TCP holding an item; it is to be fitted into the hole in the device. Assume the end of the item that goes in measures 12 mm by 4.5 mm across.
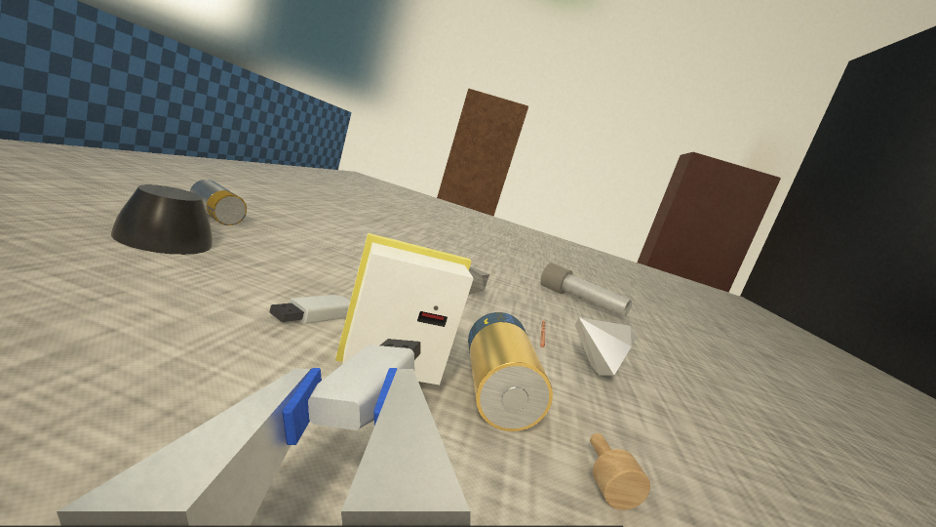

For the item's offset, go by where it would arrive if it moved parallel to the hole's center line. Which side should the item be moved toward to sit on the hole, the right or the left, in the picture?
right
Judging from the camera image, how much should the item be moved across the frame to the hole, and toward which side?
12.6 mm toward the right
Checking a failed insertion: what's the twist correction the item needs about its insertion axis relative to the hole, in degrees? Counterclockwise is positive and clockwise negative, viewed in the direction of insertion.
-17.3°
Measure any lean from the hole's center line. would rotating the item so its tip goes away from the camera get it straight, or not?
no
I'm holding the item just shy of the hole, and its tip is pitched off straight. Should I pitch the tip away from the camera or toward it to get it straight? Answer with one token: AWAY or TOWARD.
TOWARD
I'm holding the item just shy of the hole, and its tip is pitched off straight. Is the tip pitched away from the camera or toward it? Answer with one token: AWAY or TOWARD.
AWAY
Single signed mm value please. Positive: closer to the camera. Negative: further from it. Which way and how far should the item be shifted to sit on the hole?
-8.5
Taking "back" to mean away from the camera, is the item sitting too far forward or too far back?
too far forward
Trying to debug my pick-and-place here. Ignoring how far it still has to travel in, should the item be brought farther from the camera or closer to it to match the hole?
Farther
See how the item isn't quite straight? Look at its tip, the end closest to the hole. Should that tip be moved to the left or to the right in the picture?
Left
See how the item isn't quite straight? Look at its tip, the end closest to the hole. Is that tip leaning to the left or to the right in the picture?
Right
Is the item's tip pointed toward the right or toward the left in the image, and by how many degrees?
Toward the right, 23.0°
